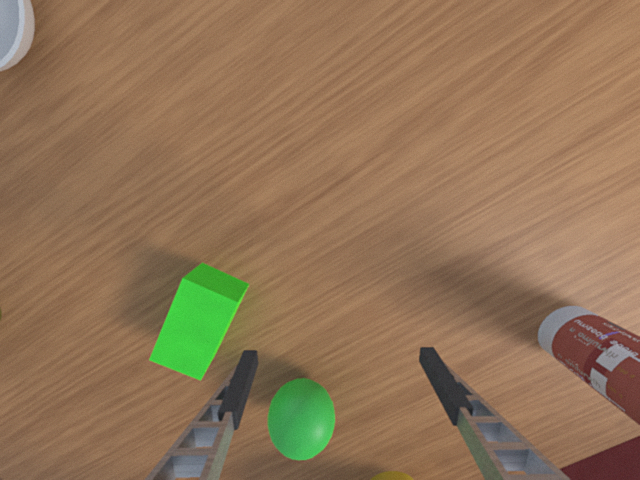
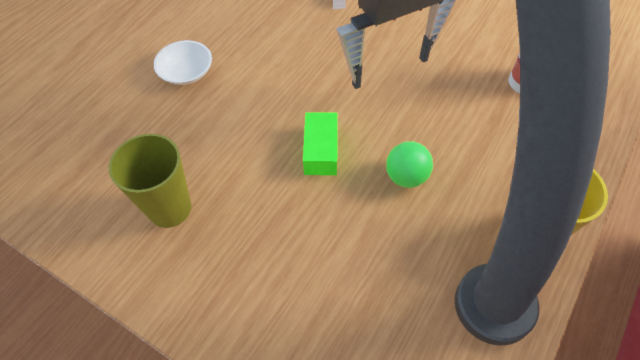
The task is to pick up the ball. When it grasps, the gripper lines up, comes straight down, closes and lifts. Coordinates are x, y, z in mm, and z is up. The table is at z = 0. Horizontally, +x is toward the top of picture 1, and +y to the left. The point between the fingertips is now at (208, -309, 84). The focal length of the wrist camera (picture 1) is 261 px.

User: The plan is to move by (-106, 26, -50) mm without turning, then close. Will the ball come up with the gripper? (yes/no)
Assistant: yes

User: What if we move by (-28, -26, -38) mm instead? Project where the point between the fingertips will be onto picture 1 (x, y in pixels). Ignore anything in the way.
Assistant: (368, 352)

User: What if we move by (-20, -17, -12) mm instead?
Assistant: (363, 368)

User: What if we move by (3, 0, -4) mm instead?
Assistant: (338, 347)

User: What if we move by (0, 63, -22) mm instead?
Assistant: (240, 333)
